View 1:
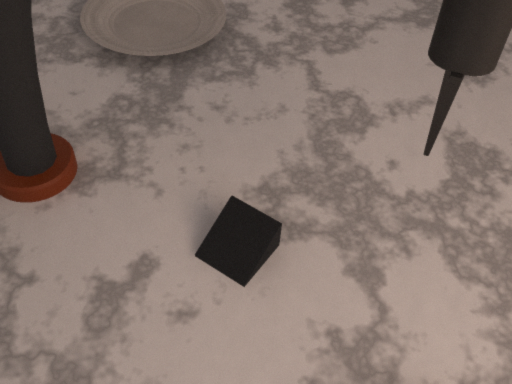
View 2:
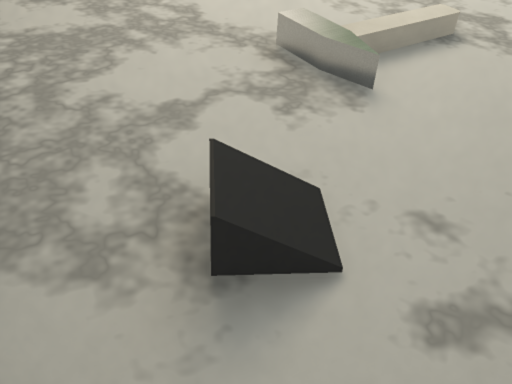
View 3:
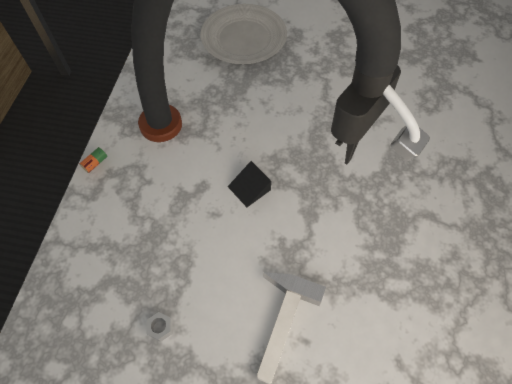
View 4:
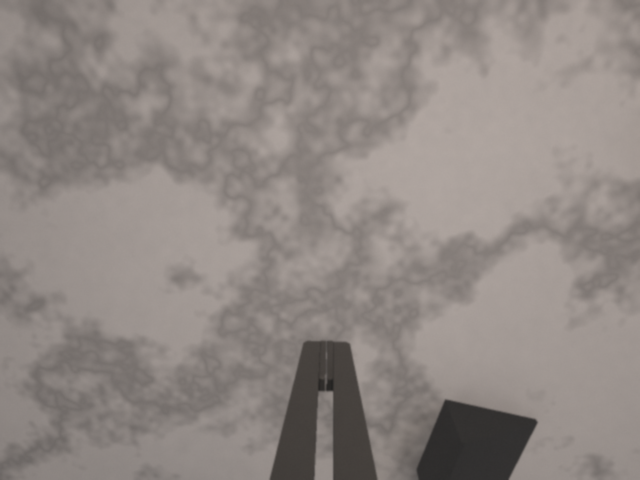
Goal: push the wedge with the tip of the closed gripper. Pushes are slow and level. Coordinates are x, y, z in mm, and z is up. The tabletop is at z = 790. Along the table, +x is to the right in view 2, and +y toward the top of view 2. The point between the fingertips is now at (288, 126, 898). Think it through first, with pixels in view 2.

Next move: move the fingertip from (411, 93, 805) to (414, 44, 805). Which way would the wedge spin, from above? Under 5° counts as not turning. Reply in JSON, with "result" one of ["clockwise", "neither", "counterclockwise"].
Center of mass: (254, 211)
Path: (245, 127) to (251, 176)
The line of the push goes through the center of mass.
That leaves almost no lever to turn it.
Answer: {"result": "neither"}
